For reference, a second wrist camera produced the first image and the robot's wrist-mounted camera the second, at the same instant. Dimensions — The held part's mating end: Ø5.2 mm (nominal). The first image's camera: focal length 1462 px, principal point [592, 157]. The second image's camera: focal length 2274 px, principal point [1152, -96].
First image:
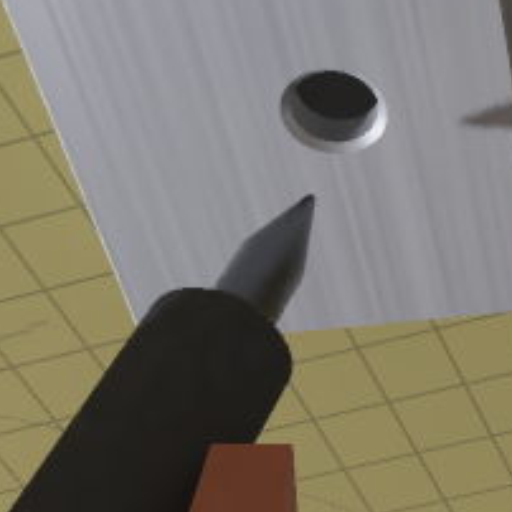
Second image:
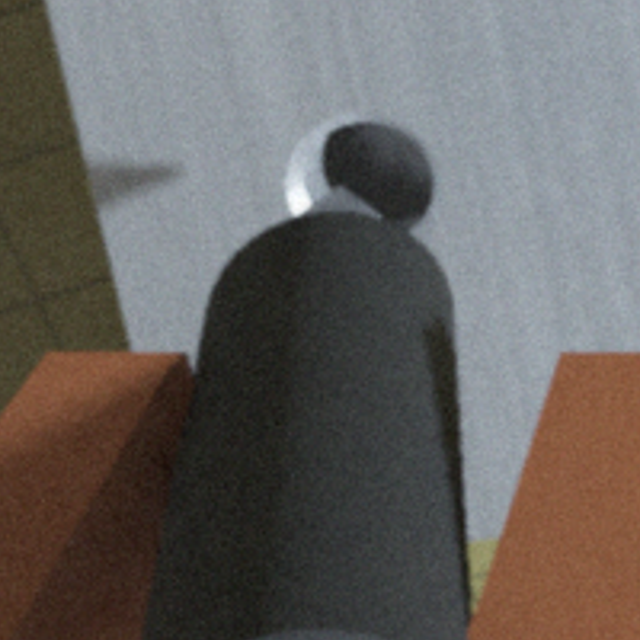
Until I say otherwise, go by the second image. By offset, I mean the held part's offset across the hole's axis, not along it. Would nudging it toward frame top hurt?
Yes

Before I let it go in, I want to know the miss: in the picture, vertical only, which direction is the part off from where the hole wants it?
Up

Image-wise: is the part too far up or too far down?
Too far up

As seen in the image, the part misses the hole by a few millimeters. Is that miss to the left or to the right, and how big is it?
To the right, 1.1 mm

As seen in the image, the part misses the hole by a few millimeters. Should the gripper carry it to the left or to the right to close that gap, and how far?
To the left, 1.1 mm

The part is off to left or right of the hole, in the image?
Right

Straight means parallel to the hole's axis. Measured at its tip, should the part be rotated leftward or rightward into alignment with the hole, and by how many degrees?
Rightward, 15°

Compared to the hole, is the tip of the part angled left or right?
Left.
